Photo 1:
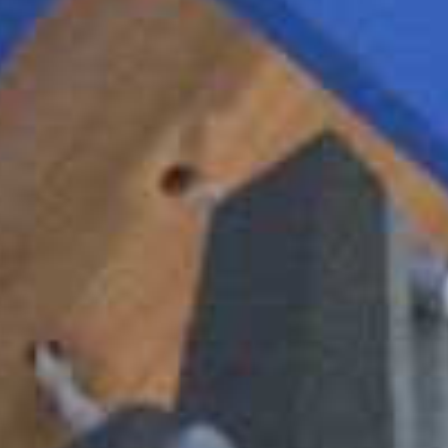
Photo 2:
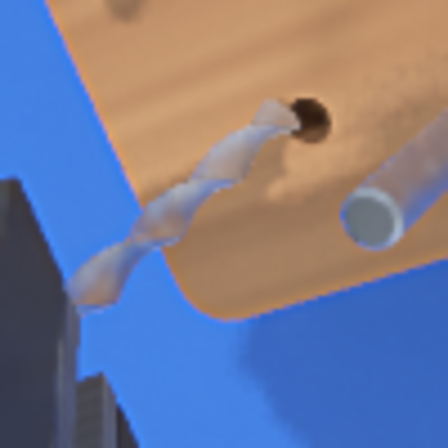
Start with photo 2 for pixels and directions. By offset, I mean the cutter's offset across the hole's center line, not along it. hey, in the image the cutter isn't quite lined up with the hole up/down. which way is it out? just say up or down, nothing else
up
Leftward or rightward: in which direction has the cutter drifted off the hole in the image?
Leftward
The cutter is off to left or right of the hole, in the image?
Left
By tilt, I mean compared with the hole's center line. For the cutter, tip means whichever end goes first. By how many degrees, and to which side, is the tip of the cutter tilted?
5° to the right
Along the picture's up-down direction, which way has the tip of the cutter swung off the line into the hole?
Upward
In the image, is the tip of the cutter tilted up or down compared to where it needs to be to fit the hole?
up
